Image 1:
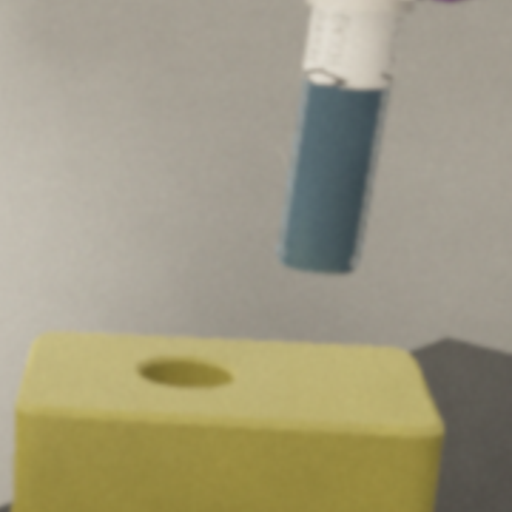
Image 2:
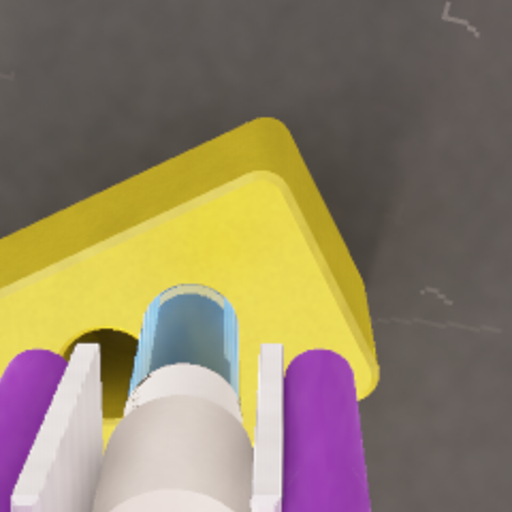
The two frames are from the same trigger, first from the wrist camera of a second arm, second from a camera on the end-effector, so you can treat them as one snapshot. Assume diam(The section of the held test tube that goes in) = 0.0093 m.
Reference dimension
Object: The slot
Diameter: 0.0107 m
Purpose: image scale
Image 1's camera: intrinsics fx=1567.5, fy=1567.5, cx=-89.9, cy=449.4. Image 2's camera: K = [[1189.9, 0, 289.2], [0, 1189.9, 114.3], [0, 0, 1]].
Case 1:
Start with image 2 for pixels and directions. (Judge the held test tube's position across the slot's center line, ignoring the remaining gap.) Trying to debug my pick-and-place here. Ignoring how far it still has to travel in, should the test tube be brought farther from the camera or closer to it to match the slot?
Farther
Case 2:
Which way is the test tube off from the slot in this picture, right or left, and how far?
Right, 6.8 mm
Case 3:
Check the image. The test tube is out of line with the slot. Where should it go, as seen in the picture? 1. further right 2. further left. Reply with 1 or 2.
2
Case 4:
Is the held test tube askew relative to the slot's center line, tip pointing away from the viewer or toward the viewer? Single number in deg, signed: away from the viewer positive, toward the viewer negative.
2
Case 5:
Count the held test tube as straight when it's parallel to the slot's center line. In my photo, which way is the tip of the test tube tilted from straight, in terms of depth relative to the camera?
Away from the camera
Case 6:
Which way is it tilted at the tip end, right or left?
left
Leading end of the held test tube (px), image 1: (316, 264)
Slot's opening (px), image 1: (186, 371)
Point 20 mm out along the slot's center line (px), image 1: (198, 200)
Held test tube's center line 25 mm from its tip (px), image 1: (353, 41)
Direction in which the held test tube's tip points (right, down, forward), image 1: [-0.06, 0.92, 0.38]
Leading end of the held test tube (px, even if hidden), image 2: (190, 325)
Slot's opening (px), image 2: (107, 376)
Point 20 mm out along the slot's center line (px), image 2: (74, 469)
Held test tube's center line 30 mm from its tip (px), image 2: (178, 474)
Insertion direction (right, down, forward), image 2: [0.00, -0.22, 0.98]
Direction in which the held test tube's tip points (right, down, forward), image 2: [-0.05, -0.19, 0.98]
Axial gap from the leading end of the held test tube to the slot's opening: 11.8 mm
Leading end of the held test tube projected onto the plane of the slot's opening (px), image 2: (199, 282)
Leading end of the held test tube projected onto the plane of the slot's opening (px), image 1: (307, 363)
